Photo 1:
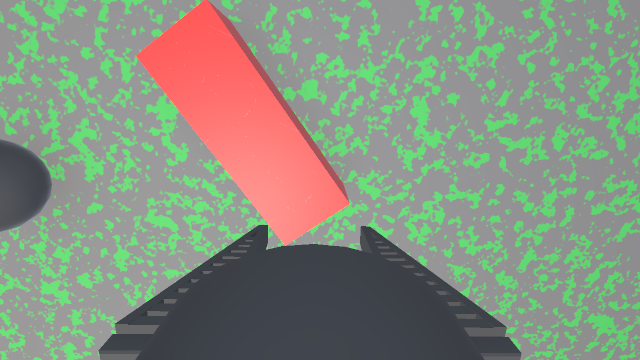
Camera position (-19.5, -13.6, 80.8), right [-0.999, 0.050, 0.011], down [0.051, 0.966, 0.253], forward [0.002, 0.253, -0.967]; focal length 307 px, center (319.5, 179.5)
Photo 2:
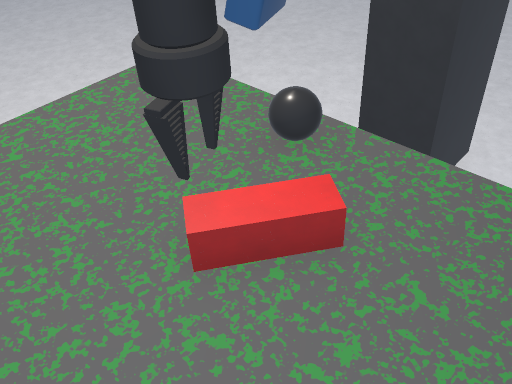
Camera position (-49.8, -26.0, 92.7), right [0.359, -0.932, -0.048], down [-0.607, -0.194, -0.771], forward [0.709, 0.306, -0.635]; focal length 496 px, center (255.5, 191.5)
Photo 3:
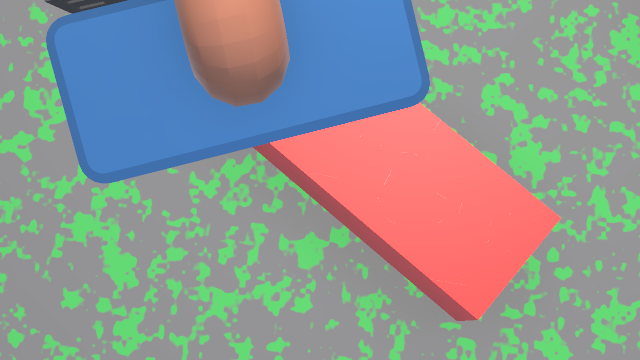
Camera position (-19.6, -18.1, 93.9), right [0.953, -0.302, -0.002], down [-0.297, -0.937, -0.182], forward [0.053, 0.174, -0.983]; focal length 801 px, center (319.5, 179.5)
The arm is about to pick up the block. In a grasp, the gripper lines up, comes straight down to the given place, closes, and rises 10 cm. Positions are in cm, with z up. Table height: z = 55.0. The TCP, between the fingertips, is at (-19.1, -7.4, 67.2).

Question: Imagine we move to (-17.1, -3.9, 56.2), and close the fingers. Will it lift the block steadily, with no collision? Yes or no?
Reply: No

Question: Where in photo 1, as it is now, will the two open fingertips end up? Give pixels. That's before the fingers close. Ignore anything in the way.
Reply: (267, 218) and (319, 219)
